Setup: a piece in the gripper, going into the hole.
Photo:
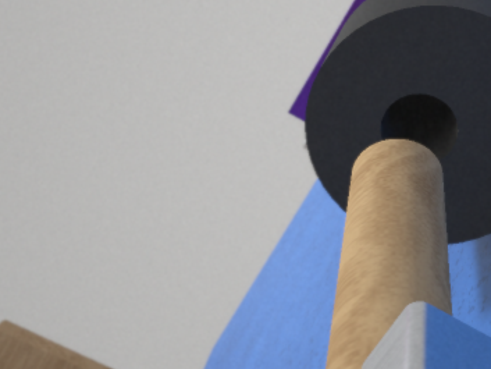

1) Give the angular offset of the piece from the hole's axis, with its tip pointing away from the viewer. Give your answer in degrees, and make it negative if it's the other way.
-9
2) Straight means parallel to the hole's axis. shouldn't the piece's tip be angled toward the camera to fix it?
no
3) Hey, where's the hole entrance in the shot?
(419, 130)
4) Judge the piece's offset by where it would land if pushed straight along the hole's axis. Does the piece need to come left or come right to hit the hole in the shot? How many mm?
Right, 3.8 mm
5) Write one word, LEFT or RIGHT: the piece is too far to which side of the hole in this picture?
LEFT
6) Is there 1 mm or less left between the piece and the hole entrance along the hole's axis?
no
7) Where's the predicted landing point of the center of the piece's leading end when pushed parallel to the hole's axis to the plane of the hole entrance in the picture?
(404, 119)
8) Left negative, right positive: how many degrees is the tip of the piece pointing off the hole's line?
-3°
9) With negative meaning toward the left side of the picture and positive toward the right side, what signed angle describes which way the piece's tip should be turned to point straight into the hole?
+3°
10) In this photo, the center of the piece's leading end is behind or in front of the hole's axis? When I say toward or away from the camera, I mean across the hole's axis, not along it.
in front
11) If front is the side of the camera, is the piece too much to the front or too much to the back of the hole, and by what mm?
Too much to the front, 2.4 mm.
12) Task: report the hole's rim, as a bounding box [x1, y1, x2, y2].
[380, 93, 457, 165]
